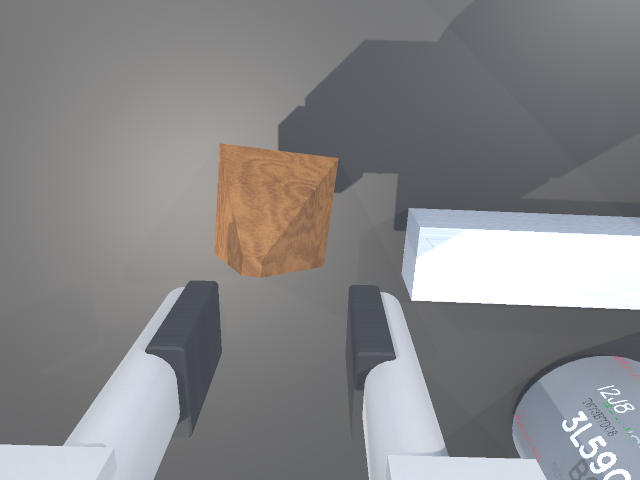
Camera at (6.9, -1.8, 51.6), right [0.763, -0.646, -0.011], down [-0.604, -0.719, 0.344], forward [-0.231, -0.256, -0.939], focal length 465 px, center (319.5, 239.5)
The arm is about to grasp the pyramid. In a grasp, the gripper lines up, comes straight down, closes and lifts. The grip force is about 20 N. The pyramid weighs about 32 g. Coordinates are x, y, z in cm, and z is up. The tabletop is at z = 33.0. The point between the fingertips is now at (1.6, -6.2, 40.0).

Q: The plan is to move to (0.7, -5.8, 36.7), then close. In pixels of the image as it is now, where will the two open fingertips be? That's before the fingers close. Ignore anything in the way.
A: (214, 279) and (316, 281)

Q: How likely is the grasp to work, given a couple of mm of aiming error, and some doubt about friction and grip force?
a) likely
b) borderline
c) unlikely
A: a
